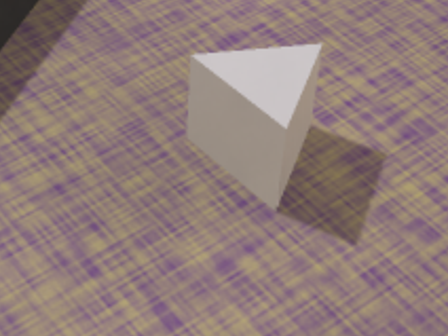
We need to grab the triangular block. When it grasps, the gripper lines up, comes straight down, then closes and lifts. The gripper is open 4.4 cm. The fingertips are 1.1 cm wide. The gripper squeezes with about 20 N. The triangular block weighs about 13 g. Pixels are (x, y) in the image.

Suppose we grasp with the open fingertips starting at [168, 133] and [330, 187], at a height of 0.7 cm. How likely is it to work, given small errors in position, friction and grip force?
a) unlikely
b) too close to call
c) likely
b
